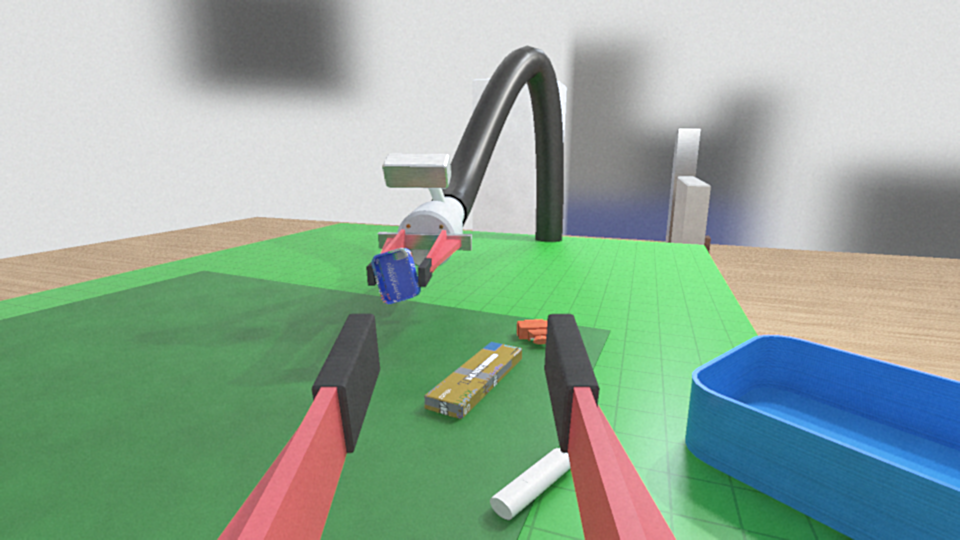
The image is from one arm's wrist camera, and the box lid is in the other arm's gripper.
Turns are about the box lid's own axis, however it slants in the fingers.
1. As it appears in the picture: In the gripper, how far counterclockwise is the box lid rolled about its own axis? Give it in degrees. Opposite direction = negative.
17
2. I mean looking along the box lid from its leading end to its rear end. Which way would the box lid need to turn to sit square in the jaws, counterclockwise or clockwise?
clockwise
